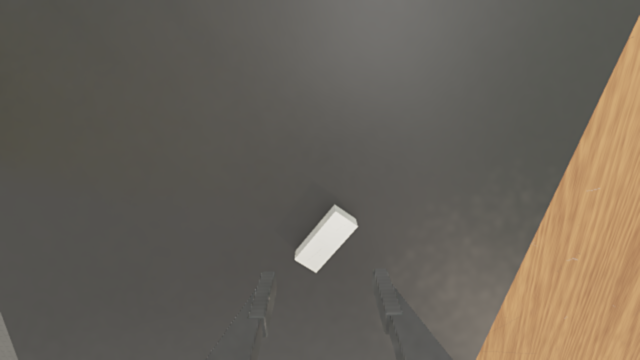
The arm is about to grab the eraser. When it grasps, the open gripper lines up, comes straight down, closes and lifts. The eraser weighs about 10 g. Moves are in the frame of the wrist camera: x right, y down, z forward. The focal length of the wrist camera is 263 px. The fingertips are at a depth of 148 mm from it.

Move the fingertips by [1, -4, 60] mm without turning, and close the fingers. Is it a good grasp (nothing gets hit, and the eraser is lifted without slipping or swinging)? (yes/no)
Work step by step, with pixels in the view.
Open fingertips: [290, 246] and [358, 244]
Their height above the table: 7 mm
Way in: clear.
The fingers overlap it by 5 mm from their tips.
Width at the pads: 32 mm
Once gripped, the pads press on it head-on.
Weight: about 10 g
Center of mass: [325, 239], 7 mm horizontally from the middle of where it's gripped
The pads can hold that.
Answer: yes
